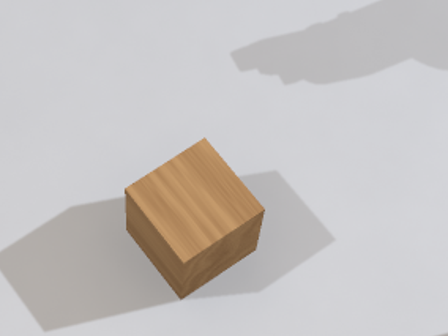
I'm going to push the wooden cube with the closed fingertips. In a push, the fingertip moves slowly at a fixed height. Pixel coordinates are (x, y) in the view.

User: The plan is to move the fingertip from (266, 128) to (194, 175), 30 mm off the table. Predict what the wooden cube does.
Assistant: It slides, and turns counterclockwise by about 35° (seen from above).
